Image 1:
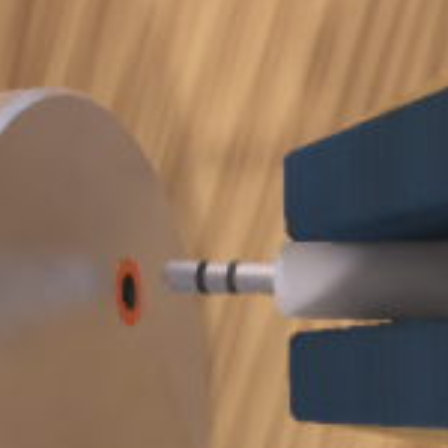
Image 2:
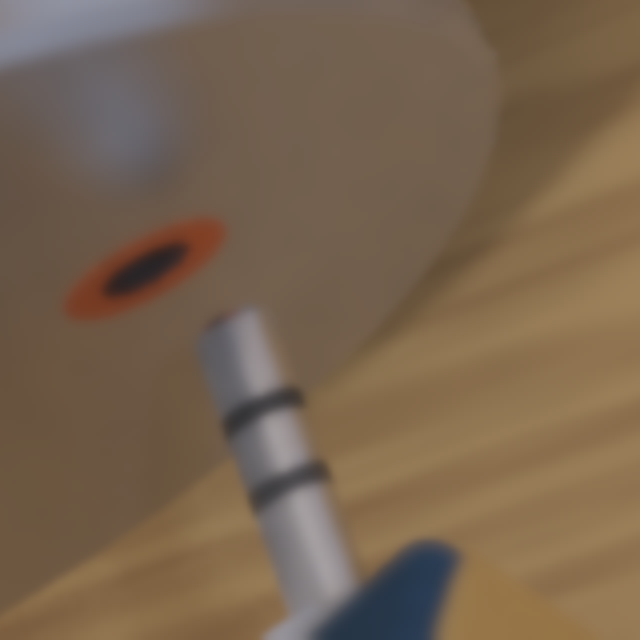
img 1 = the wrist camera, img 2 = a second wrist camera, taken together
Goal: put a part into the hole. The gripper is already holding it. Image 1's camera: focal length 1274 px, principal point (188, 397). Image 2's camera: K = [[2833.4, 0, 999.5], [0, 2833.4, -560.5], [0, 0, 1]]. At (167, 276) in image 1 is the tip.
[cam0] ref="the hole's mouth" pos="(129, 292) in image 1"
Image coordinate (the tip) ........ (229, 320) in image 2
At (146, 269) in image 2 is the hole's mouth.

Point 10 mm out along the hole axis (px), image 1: (214, 287)
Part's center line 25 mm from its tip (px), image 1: (389, 280)
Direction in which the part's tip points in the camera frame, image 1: [-0.91, -0.06, 0.41]
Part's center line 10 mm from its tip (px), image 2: (305, 531)
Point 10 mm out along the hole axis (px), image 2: (241, 464)
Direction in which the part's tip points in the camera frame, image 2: [-0.45, -0.76, 0.46]
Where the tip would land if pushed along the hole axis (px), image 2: (191, 244)
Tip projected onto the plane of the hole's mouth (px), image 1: (133, 278)
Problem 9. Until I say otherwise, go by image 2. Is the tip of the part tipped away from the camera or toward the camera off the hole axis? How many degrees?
0 degrees
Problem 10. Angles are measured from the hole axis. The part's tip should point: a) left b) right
a
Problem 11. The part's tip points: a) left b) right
b
